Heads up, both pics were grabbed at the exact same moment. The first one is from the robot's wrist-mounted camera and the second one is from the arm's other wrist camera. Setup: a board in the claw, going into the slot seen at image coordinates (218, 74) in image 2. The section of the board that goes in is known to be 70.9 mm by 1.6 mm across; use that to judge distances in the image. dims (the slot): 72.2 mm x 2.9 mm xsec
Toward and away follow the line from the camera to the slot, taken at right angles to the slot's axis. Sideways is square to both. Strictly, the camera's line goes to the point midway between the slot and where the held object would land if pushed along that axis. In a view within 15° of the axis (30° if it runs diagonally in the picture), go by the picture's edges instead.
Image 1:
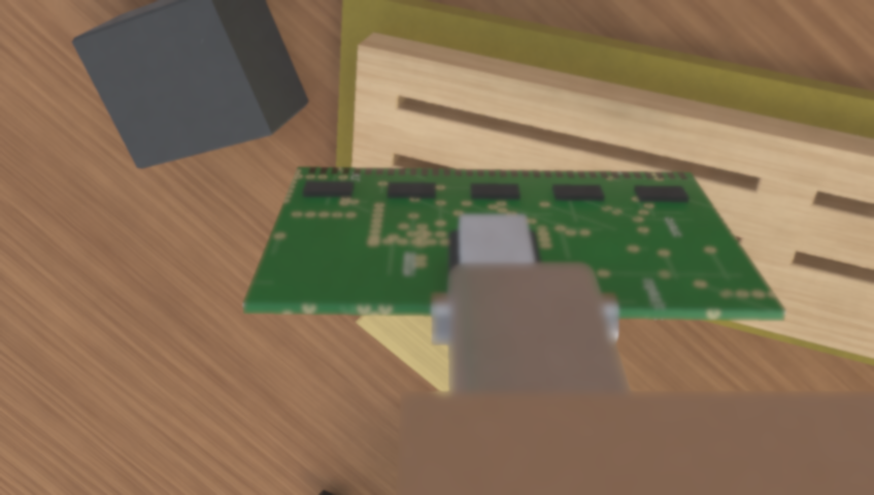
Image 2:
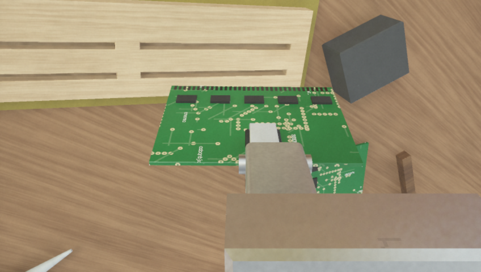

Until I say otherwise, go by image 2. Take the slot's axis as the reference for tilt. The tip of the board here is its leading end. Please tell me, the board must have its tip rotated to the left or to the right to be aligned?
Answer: To the left.

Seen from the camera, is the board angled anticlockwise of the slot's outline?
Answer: Yes

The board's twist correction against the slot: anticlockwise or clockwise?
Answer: The twist correction is clockwise.

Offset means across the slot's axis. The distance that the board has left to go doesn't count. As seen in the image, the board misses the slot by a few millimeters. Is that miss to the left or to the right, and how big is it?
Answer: To the right, 9.8 mm

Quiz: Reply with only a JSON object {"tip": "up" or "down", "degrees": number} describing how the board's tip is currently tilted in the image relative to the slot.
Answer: {"tip": "up", "degrees": 6}
